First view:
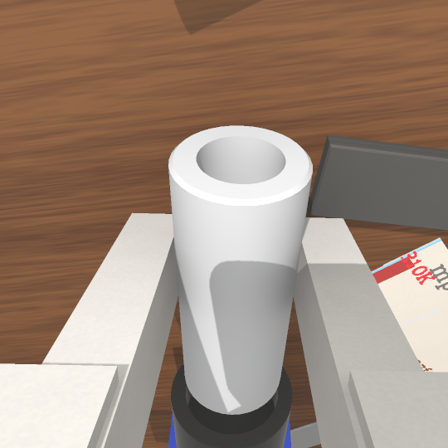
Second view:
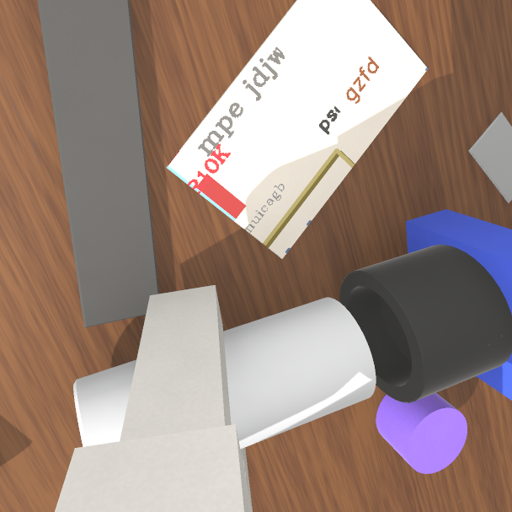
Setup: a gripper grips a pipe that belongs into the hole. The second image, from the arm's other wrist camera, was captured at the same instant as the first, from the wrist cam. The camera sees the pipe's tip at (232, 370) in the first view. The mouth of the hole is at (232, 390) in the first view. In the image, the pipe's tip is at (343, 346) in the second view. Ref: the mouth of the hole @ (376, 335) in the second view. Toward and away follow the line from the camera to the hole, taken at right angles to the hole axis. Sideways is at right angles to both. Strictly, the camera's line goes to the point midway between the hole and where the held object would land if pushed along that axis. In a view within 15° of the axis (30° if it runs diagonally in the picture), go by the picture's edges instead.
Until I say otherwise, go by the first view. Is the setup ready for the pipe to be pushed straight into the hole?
Yes. It's lined up and straight, so push it straight in.
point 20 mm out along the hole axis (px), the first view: (233, 357)
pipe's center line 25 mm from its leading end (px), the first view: (234, 323)
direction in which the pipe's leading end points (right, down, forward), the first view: [-0.04, 0.75, 0.66]
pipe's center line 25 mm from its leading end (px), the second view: (274, 372)
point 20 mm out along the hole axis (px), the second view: (323, 354)
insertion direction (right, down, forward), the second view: [0.94, -0.23, 0.25]
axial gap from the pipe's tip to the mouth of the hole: 12.5 mm
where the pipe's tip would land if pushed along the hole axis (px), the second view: (376, 335)
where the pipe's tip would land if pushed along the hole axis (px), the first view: (232, 390)
